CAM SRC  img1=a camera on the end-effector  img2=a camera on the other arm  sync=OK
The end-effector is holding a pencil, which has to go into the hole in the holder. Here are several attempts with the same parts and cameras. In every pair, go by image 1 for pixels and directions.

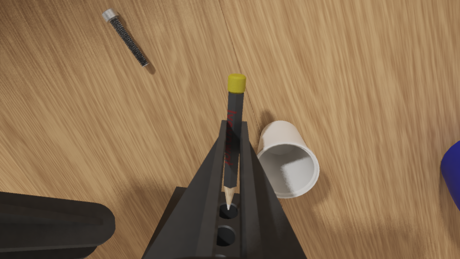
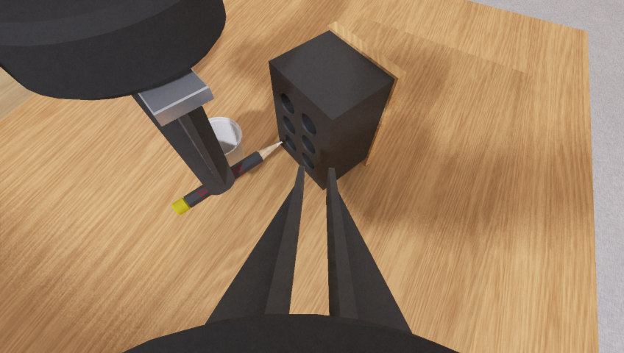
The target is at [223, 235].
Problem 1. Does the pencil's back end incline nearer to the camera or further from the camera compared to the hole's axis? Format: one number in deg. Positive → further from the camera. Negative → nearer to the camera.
0.0
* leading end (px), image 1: [228, 209]
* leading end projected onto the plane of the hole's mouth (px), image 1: [227, 217]
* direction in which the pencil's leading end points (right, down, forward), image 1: [-0.05, 0.91, 0.42]

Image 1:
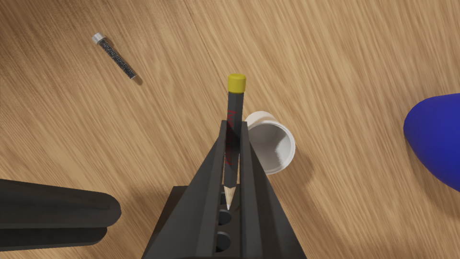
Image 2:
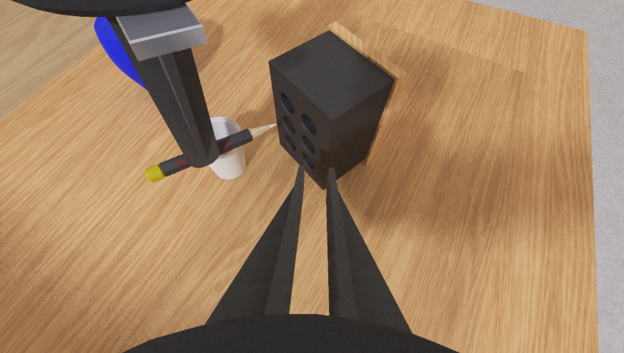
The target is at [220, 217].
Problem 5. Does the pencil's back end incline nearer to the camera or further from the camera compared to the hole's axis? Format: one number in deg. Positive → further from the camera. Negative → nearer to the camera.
-6.0
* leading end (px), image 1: [228, 209]
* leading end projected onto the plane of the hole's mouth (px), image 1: [229, 218]
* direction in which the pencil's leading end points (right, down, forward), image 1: [-0.05, 0.91, 0.42]

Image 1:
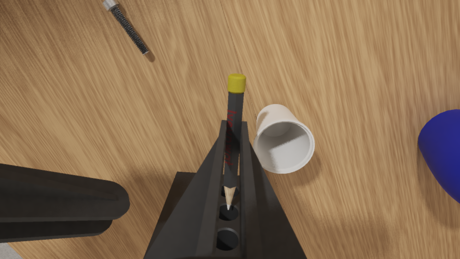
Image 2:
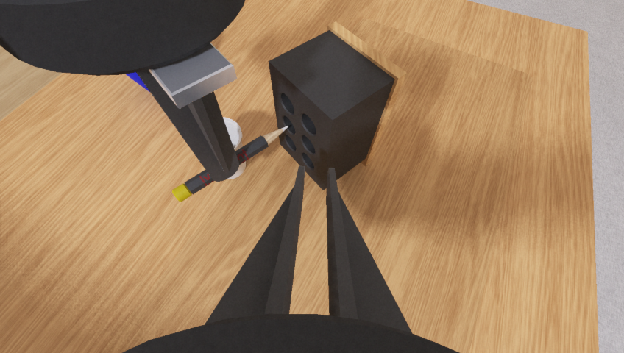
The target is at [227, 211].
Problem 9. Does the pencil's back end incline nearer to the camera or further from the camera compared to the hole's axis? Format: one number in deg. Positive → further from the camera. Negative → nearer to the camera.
0.1
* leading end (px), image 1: [228, 209]
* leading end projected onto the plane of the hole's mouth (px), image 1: [228, 209]
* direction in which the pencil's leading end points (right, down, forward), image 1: [-0.05, 0.91, 0.42]

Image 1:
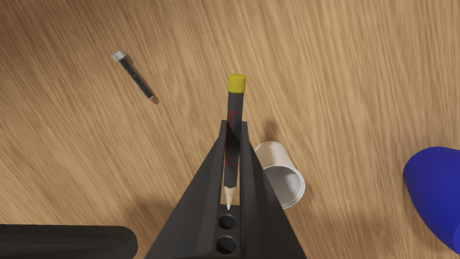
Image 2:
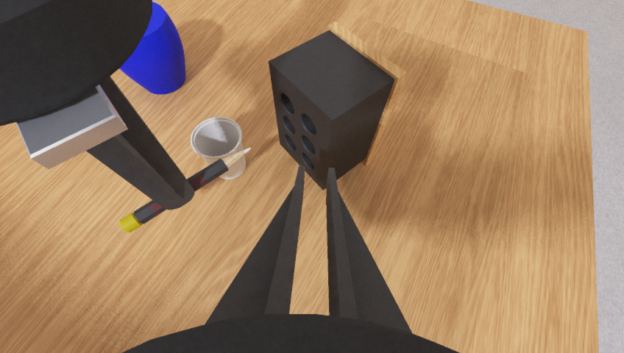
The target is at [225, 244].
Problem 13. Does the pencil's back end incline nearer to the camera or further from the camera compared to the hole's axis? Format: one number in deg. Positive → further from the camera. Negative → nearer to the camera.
0.1
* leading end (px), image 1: [228, 209]
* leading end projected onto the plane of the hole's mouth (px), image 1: [226, 244]
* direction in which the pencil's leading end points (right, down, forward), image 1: [-0.05, 0.91, 0.42]
